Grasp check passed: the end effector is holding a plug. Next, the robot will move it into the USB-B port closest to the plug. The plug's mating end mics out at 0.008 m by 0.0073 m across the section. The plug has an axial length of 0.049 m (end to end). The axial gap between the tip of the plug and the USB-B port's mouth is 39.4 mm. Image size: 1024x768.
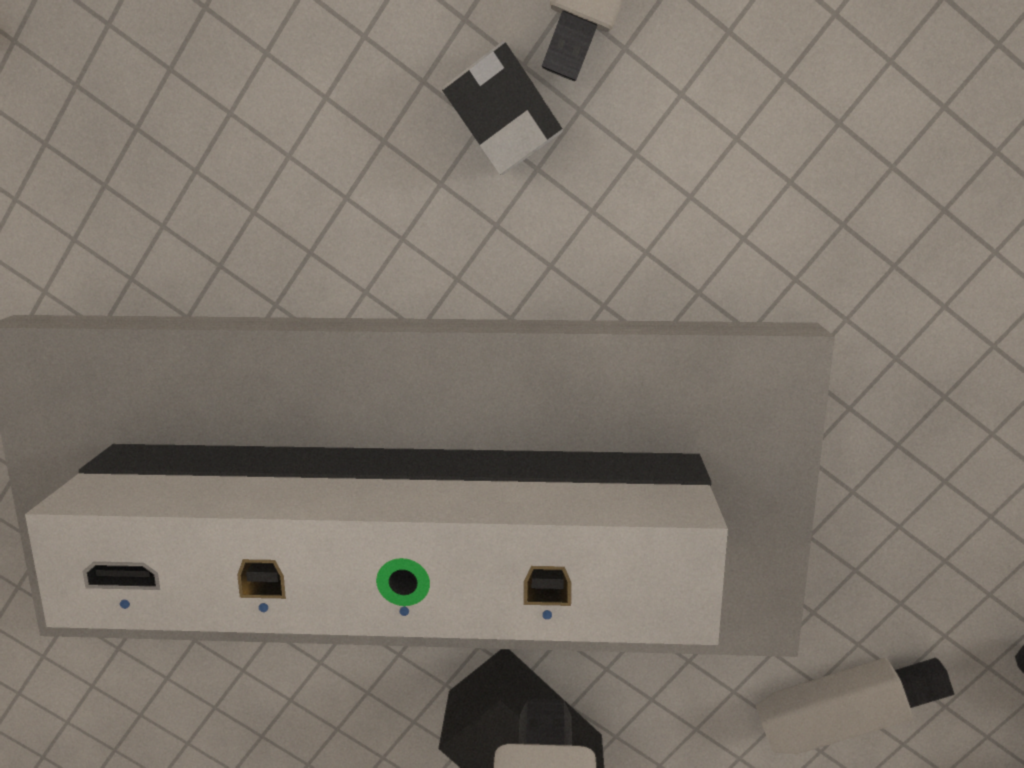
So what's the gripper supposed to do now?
It's lined up and straight, so slide it straight in.

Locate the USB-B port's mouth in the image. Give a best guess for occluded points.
(547, 585)

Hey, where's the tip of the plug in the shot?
(545, 717)

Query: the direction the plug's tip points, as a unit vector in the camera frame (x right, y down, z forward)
[0.05, -0.30, 0.95]

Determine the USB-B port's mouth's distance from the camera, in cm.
17.7 cm

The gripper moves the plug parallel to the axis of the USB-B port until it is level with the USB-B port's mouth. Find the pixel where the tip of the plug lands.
(547, 585)
